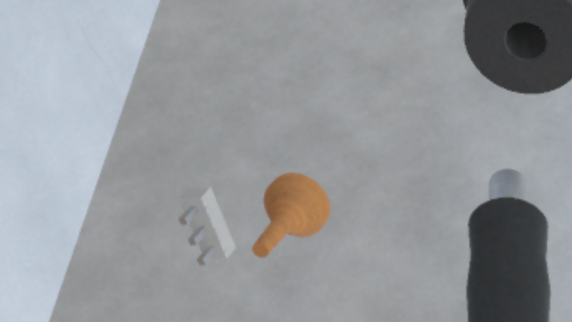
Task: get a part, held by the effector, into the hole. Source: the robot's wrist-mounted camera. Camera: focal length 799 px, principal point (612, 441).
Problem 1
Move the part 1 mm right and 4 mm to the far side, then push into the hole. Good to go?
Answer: No. That move goes the wrong way. Tilt the part's tail end 3 degrees left and 4 degrees to the far side, pivoting on its tip. Move the part 1 mm right and 4 mm to the near side. Then slide it straight in.

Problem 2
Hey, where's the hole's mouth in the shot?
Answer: (525, 42)

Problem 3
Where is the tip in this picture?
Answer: (508, 183)

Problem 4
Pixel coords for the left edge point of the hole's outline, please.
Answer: (505, 38)

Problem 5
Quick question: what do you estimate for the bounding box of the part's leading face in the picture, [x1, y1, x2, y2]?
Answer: [488, 168, 527, 198]

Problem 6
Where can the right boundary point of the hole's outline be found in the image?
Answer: (546, 45)

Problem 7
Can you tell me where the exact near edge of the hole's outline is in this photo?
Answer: (527, 23)

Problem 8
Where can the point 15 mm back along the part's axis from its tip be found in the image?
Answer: (508, 254)

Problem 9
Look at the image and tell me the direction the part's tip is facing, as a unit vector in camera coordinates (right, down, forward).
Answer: [-0.07, -0.86, 0.51]

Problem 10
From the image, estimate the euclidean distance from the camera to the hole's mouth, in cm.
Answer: 15.0 cm

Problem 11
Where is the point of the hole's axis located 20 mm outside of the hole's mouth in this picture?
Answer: (519, 126)

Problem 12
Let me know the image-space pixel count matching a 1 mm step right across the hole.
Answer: 6.1

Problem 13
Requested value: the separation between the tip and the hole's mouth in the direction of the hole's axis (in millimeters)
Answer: 28

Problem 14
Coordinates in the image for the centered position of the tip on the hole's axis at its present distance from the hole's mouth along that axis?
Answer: (516, 163)

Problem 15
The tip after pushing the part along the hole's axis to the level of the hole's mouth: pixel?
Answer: (517, 63)

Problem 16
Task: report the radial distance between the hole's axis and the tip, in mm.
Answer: 4
